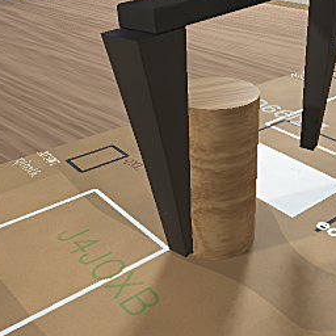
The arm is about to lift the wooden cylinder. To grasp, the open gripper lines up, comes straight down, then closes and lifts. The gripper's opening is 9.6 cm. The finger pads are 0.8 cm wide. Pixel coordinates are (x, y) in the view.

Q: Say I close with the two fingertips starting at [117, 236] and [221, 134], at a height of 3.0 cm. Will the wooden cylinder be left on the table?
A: Yes.
